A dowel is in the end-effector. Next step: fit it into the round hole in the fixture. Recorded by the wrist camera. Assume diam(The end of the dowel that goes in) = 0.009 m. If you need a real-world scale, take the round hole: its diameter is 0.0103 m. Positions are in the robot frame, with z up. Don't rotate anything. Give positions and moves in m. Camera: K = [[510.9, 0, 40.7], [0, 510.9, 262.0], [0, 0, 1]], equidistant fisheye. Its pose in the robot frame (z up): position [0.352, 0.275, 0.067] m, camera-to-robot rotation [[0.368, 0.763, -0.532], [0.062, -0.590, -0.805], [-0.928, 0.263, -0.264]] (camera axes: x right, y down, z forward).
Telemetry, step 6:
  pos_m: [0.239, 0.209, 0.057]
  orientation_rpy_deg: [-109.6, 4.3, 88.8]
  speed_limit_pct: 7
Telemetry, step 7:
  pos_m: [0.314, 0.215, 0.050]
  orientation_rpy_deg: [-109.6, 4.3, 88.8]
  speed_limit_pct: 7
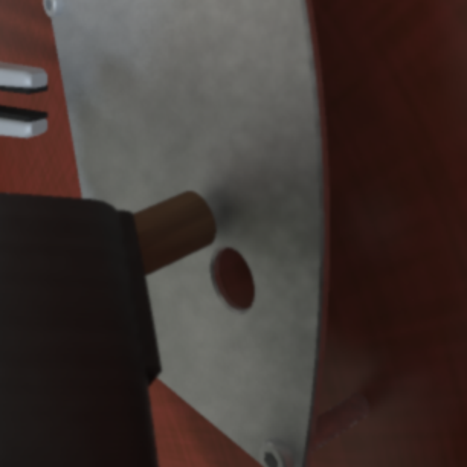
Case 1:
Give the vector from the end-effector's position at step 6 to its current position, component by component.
[0.075, 0.006, -0.007]
